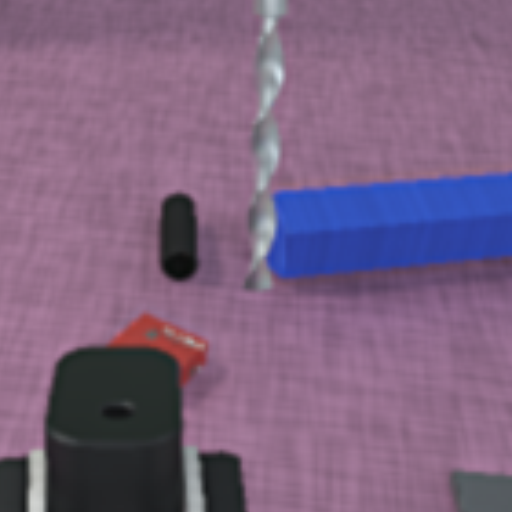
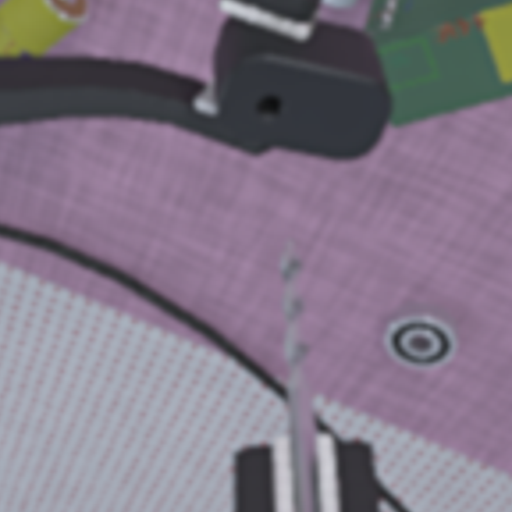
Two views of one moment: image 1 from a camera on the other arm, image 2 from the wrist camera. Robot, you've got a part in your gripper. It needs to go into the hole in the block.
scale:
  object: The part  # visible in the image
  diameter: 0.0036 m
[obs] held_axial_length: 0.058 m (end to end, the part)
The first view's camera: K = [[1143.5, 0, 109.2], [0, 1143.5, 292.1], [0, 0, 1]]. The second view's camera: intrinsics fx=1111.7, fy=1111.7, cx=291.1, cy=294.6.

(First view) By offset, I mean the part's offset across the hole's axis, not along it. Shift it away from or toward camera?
Toward

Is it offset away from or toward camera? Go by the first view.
Away

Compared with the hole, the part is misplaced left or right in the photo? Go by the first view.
Right

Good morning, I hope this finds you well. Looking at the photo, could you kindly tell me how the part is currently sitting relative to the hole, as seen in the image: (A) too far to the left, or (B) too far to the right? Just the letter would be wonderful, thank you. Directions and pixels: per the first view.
B

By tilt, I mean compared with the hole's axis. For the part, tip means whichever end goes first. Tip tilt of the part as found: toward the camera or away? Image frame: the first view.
As found, the tip is tilted 3° away from the camera.

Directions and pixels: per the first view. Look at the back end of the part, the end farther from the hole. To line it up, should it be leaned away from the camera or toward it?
Away

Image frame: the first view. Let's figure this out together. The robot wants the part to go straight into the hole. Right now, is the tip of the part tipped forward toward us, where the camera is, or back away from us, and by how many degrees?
Back away from us, 3 degrees.
